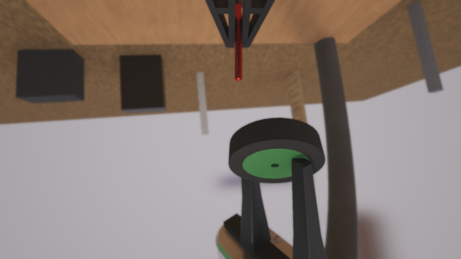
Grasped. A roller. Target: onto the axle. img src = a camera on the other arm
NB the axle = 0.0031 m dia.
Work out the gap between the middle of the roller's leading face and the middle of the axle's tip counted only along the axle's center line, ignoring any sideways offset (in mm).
25.2 mm

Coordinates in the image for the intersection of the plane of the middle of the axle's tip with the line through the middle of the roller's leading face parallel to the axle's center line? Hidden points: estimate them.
(271, 93)

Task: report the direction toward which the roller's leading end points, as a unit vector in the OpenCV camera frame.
[0.05, -0.80, 0.60]

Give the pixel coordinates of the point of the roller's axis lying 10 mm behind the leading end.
(274, 163)

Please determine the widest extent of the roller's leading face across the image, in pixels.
90 px

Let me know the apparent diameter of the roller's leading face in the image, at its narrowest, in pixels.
48 px

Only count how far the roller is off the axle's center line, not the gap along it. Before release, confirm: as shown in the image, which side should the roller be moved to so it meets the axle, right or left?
Left

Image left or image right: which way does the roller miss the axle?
Image right

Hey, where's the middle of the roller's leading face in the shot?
(273, 144)

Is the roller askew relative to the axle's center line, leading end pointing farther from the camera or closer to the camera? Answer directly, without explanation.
Farther

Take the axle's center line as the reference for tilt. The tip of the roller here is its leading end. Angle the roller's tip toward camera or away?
toward

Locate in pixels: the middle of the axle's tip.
(238, 80)

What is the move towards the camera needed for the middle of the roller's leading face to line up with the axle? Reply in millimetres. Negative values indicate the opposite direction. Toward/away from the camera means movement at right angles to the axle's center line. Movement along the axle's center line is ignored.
20.0

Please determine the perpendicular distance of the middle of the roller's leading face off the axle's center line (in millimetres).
24.8 mm
